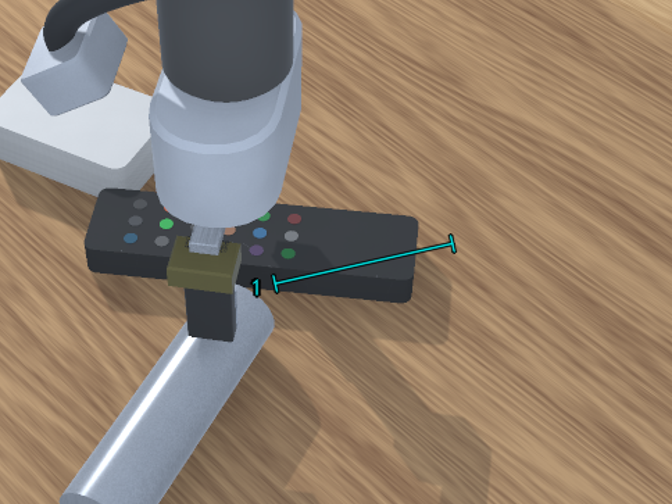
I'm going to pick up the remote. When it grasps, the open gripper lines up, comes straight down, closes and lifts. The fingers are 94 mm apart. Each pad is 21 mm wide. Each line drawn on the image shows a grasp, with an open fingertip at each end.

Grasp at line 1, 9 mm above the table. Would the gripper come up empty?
Yes.
